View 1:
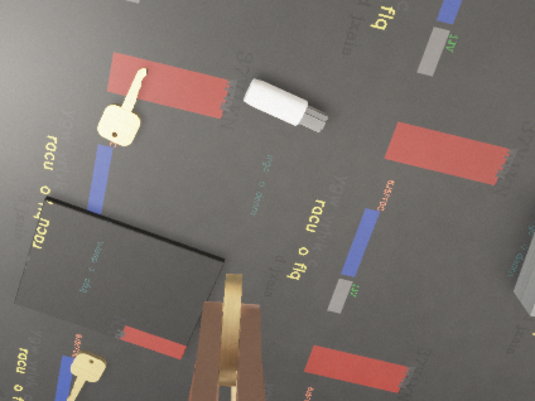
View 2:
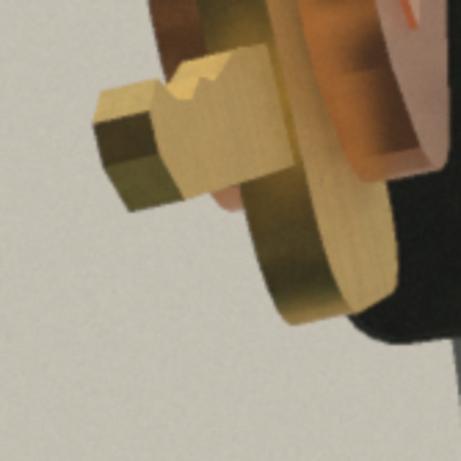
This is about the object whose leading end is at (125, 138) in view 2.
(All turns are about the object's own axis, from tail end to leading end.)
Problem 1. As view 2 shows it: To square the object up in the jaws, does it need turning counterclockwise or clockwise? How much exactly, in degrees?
Clockwise, 1 deg
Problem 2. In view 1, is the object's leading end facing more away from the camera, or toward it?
Away
